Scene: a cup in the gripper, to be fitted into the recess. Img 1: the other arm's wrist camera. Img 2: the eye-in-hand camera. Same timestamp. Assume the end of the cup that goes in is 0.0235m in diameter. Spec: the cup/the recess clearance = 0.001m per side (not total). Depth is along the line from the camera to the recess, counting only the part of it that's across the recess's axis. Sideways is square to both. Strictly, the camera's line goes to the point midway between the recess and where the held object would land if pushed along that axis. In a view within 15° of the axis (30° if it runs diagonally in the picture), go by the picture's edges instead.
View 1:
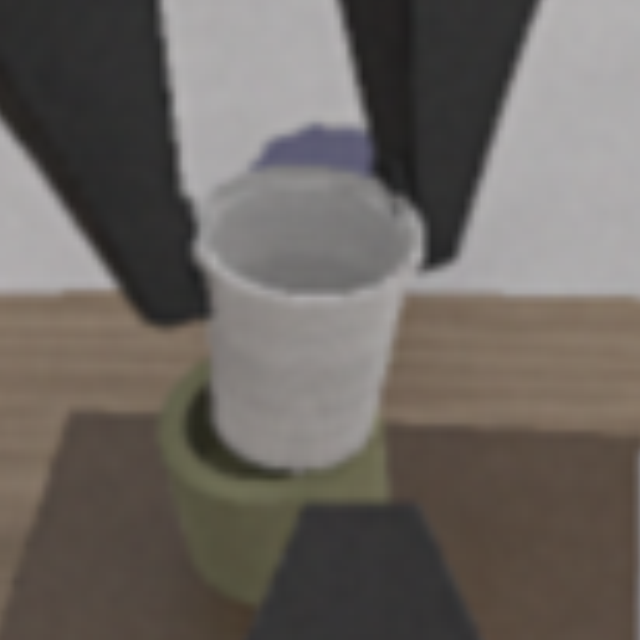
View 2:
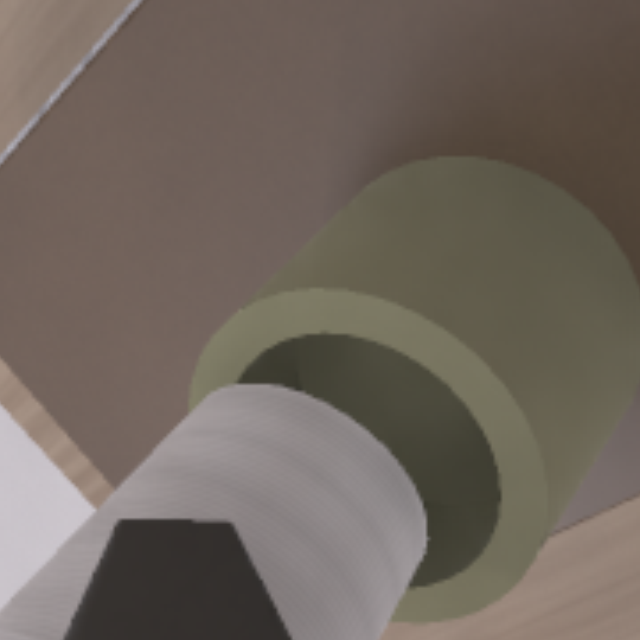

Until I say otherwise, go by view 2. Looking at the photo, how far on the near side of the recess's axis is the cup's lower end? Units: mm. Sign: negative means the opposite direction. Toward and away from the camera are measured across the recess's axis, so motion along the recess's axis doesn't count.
-3.9

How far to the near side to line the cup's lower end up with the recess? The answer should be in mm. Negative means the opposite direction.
3.9

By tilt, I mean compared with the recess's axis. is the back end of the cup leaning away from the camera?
yes

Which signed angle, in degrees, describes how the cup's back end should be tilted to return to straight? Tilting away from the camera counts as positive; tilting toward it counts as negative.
-10°
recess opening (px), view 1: [268, 416]
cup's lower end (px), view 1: [293, 413]
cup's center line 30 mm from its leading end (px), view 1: [306, 253]
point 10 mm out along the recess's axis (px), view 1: [259, 370]
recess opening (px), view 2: [357, 467]
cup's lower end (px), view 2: [303, 490]
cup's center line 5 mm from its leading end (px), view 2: [275, 529]
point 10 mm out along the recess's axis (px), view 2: [304, 533]
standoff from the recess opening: 2.3 mm
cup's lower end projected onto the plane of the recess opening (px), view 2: [315, 476]
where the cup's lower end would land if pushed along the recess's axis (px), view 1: [295, 423]
